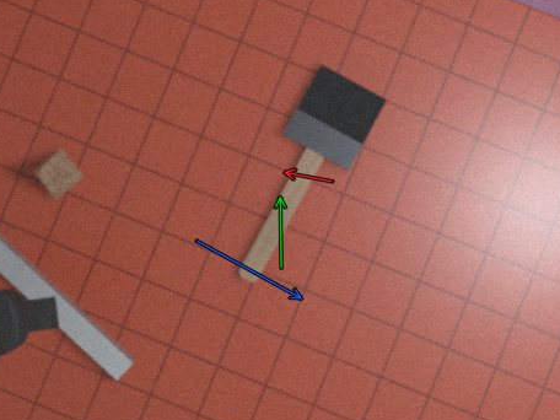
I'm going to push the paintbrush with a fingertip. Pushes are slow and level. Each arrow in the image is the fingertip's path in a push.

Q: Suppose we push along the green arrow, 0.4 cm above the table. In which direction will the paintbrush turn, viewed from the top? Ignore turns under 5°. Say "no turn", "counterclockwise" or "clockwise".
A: clockwise
